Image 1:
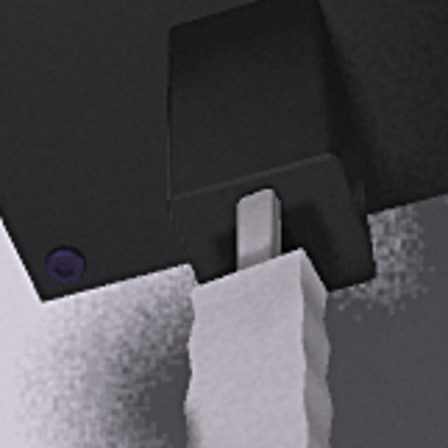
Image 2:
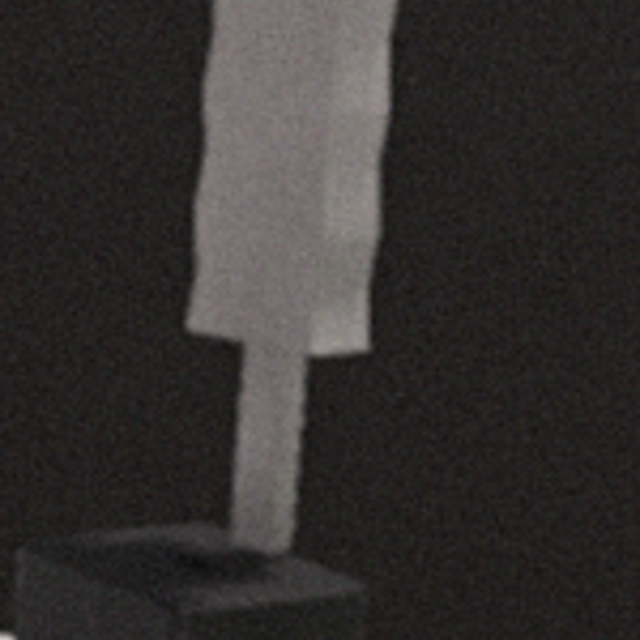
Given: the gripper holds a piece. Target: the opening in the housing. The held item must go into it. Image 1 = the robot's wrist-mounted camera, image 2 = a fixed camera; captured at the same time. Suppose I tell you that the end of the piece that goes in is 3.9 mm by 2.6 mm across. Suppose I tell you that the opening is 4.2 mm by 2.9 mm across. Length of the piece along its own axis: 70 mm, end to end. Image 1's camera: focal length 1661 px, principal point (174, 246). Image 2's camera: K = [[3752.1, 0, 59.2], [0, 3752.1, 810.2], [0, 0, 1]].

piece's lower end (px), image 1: (259, 202)
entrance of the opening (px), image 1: (273, 241)
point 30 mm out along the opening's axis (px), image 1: (288, 440)
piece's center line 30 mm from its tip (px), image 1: (258, 402)
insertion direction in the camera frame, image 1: [0.00, -0.59, 0.81]
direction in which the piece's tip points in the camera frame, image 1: [0.04, -0.60, 0.80]
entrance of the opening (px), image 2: (192, 561)
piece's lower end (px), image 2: (260, 545)
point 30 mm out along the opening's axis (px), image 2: (237, 121)
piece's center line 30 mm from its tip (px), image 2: (295, 106)
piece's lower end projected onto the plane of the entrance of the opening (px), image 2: (258, 556)
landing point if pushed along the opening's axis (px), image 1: (259, 198)

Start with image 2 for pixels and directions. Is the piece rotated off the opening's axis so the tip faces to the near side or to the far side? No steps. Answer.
near side

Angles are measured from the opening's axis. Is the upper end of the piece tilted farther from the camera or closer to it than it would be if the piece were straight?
farther

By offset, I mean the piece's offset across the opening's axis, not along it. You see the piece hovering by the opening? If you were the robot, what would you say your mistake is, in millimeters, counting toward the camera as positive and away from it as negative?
-4 mm

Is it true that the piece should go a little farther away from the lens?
No

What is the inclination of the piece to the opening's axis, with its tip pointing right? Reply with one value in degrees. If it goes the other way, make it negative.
2

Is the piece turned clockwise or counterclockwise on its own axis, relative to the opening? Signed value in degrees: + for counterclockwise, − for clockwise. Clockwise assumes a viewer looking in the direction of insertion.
8

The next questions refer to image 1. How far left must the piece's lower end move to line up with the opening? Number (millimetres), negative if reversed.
-1

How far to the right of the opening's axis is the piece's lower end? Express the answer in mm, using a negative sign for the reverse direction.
-1

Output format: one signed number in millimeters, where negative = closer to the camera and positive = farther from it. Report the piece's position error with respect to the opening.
-6

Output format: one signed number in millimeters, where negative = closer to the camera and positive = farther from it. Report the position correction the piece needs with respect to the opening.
6
